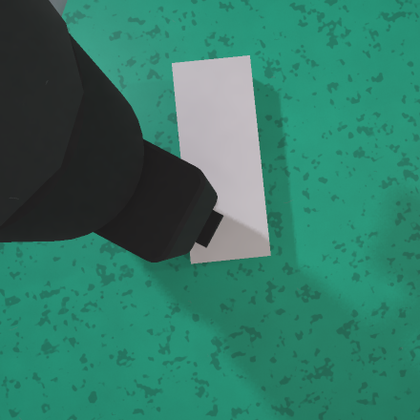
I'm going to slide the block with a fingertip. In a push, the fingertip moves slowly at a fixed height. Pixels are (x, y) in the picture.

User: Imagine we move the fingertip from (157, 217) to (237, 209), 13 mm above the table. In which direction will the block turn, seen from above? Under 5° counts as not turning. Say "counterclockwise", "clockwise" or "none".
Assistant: counterclockwise
